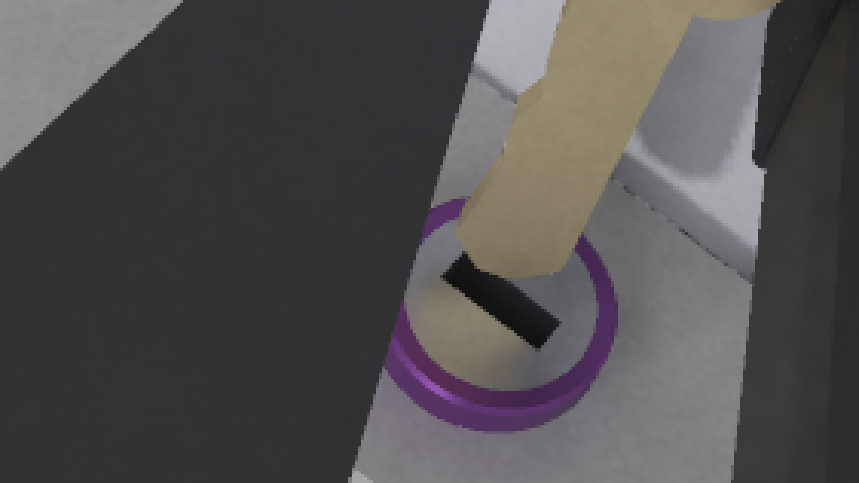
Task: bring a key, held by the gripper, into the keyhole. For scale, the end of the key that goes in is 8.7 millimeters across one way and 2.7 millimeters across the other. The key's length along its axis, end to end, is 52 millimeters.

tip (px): (498, 260)
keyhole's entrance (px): (501, 300)
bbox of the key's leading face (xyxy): [477, 241, 518, 280]
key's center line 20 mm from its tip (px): (578, 95)
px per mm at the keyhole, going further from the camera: 11.9
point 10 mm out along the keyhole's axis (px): (535, 239)
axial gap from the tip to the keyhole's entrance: 2 mm
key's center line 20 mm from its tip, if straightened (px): (568, 130)
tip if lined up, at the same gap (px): (508, 287)

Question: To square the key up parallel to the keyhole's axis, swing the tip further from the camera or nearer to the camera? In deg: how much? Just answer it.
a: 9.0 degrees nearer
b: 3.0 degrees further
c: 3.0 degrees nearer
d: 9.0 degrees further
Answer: d

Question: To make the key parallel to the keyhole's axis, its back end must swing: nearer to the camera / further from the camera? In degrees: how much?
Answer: 9.0 degrees nearer

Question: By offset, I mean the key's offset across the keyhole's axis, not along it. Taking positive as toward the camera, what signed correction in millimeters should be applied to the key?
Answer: +2 mm

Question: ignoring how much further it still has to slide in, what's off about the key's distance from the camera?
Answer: it's too far

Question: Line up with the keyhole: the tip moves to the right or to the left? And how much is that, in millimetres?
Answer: 2 mm right

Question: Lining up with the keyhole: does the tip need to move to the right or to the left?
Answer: right

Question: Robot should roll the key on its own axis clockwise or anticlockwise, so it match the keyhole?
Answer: clockwise

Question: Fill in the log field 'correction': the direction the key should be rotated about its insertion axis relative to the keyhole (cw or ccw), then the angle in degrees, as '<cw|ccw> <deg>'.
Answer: cw 20.3
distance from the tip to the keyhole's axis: 2 mm
